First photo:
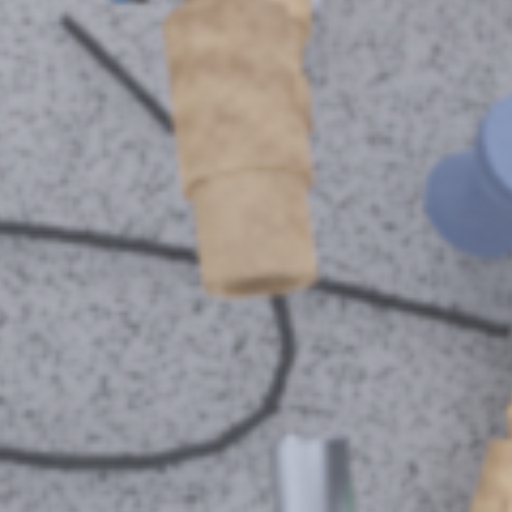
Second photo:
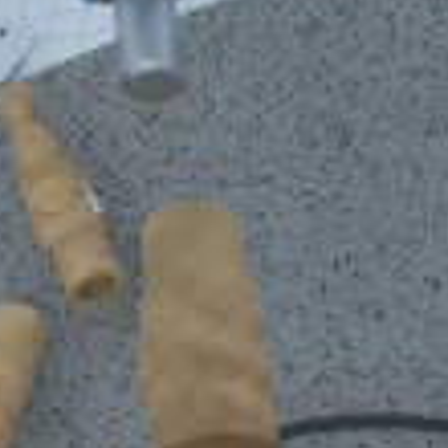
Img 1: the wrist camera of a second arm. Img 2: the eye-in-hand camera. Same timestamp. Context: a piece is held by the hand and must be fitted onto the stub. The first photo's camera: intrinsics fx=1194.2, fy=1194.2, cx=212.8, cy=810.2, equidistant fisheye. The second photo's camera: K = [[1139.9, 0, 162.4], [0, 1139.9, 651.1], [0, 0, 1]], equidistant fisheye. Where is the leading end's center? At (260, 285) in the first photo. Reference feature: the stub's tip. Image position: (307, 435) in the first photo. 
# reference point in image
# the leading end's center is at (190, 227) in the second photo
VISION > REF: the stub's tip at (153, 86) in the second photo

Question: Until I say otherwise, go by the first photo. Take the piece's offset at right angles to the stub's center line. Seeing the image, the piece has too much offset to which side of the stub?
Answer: The left
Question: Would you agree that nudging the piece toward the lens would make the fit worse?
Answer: No
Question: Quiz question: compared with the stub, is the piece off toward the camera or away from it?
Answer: Away from it
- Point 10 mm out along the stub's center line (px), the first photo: (298, 361)
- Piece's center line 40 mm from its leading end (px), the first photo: (227, 32)
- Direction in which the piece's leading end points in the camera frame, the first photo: [0.11, 0.97, 0.21]
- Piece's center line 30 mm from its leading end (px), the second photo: (209, 388)
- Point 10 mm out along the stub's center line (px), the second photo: (158, 130)
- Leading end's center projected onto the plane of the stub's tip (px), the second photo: (178, 124)
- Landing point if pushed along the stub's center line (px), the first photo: (280, 443)
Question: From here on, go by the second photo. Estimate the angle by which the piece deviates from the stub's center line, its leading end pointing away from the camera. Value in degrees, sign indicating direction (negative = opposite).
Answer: -1.0
